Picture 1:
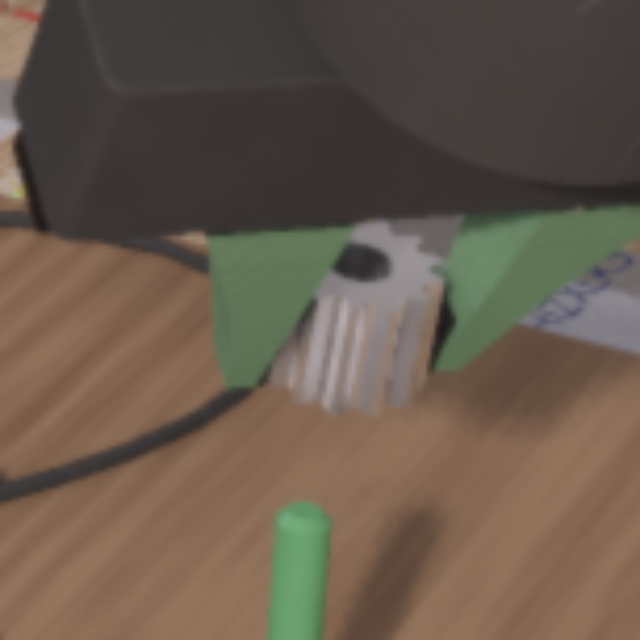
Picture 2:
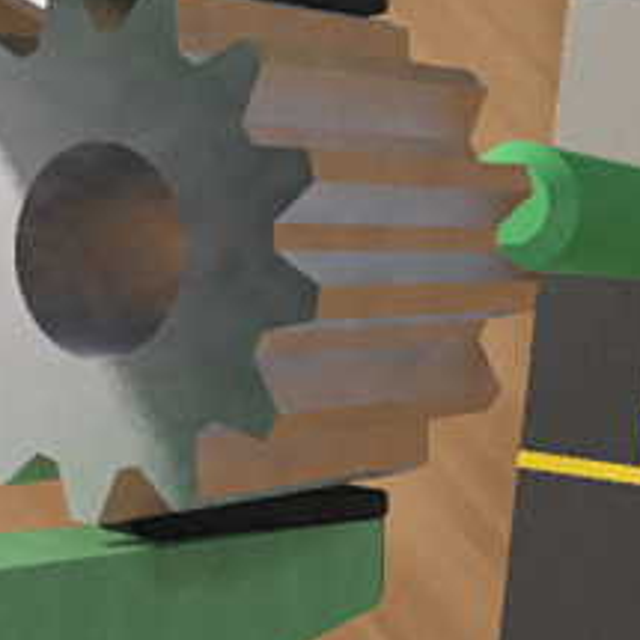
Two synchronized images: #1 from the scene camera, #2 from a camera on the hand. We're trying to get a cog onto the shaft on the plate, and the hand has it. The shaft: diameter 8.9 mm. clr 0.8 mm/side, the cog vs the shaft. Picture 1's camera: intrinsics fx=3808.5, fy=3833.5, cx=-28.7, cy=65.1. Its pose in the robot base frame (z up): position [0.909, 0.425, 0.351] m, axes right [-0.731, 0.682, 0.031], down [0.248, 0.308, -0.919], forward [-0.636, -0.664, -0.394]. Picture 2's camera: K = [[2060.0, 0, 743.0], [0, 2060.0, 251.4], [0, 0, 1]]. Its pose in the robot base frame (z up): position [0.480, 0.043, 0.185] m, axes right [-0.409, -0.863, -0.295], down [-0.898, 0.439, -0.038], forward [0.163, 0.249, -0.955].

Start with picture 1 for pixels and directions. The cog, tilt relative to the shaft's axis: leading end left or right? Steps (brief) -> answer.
Leading end at [339, 367]
10 mm back along its center line: [349, 312]
If it were straight, that would be at [343, 308]
The difference has a component of 6.0 px right
At about 6.62 px/mm, that's 6.0 / 6.62 = 0.9 mm
Its back end leans asin(0.9 / 10) = 5° that way, so its leading end points left
=> left

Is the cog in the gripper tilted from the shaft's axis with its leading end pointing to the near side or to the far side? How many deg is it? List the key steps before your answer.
If it were straight, the cog would be seen about 63° from end-on
It's seen about 56° from end-on
Its back end leans 63 - 56 = 7° to the near side, so its leading end points to the far side
=> far side, 7 degrees

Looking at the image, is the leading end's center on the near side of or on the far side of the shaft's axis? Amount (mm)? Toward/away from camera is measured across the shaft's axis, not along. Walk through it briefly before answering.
Picture 1: leading end at [339, 367], shaft at [304, 509]
Picture 2: leading end at [338, 250], shaft at [509, 203]
Let g be the gap along the axis, d the offset away from picture 1's camera, and s the offset to the right in picture 1
s ≈ 3.7 mm
In picture 1 it looks 22.0 mm out along the axis: 0.87 g + 0.49 d = 22.0
In picture 2 it looks 9.1 mm out along the axis: 0.41 g - 0.88 d + 0.25 s = 9.1
Solving: g = 24.2 mm, d = 2.0 mm
=> far side, 2.0 mm
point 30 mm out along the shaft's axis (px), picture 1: [317, 336]
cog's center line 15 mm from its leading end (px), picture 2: [156, 250]
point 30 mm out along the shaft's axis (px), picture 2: [284, 169]
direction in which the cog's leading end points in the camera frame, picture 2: [0.43, 0.00, 0.90]
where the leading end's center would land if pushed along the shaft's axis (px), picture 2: [511, 264]
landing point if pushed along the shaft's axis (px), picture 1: [328, 506]

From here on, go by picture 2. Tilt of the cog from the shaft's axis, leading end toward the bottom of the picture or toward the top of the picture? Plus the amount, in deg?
up, 3 degrees

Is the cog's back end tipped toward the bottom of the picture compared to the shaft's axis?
yes

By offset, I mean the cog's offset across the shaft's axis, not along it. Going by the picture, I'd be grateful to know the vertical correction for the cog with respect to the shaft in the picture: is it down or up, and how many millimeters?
Up, 4.1 mm

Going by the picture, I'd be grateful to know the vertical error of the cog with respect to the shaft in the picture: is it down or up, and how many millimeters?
Down, 4.1 mm

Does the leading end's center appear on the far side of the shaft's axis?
no
